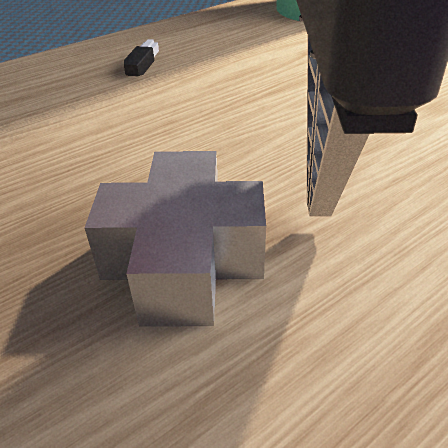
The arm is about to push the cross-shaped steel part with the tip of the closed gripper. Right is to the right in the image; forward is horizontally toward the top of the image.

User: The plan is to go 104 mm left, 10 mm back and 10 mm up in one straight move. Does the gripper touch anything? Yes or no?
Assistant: Yes
